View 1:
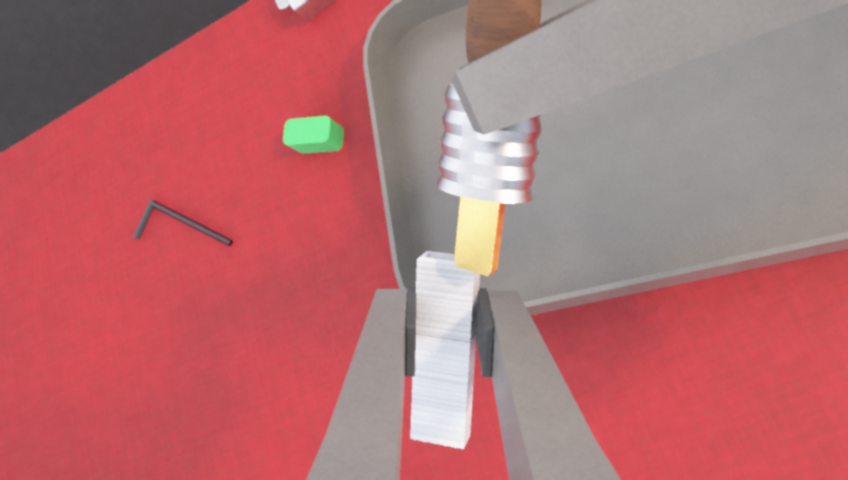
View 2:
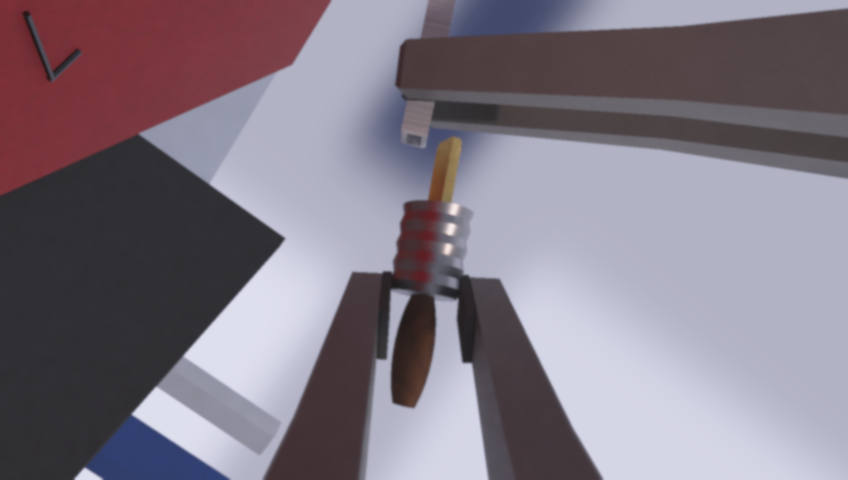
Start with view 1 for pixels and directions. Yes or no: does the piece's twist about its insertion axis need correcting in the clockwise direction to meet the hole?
No

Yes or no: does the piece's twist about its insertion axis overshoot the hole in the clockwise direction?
Yes

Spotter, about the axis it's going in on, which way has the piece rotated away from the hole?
Clockwise

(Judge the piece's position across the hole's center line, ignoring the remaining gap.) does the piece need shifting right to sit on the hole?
no

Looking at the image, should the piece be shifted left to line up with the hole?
Yes

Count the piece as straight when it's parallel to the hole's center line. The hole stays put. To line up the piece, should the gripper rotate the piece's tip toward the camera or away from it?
Rotate the tip 1.9° toward the camera.

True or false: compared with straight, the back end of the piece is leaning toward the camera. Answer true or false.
true

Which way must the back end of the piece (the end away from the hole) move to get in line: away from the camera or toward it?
Away from the camera

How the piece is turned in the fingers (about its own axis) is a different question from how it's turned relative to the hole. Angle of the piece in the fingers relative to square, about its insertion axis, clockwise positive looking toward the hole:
+19.6°

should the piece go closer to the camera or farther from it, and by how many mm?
farther from the camera, 9.8 mm

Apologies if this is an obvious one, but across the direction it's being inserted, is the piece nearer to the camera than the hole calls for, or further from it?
nearer

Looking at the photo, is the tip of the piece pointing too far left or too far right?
It's pointing too far left.
